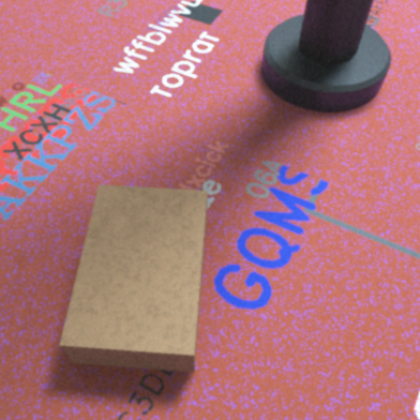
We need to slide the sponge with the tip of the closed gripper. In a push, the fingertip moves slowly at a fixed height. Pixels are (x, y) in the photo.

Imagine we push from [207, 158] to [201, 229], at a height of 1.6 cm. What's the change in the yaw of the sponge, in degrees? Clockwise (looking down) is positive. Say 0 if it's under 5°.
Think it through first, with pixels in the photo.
In the photo, it goes mostly down.
The center of mass is at [143, 272].
The push's line passes right of the center of mass.
Pushing down, right of the center of mass, turns it clockwise.
Answer: 16
